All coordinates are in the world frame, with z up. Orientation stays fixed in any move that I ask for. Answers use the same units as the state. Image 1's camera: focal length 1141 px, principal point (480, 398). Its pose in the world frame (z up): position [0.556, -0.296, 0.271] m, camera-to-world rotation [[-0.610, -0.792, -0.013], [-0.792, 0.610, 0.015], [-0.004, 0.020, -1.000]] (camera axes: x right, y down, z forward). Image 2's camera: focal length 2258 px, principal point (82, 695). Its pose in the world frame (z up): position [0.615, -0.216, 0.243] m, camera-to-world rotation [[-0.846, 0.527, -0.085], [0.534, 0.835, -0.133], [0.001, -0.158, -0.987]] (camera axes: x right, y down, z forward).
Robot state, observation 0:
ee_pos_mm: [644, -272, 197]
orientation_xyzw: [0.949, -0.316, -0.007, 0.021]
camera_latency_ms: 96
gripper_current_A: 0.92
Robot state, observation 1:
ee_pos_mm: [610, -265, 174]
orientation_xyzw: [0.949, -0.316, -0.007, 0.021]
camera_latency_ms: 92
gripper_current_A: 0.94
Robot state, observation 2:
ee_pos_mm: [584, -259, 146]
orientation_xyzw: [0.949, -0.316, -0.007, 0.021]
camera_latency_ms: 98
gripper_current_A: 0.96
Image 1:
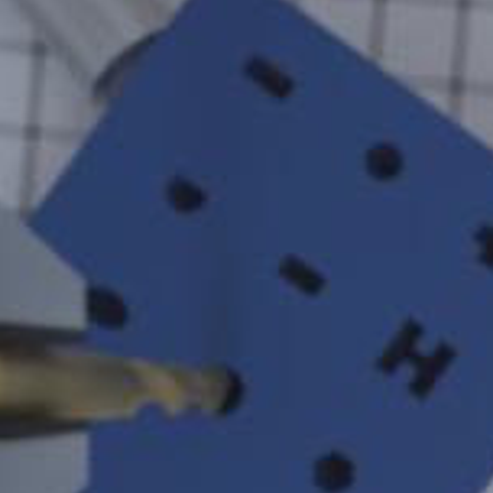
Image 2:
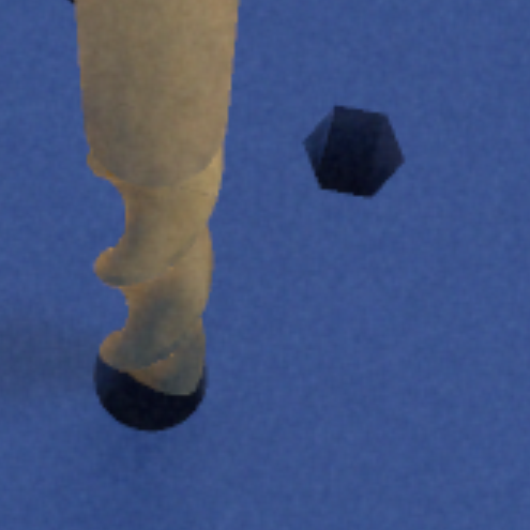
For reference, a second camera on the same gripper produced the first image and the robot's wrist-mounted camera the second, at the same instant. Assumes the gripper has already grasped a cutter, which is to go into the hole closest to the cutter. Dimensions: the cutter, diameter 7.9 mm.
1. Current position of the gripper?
[584, -259, 146]
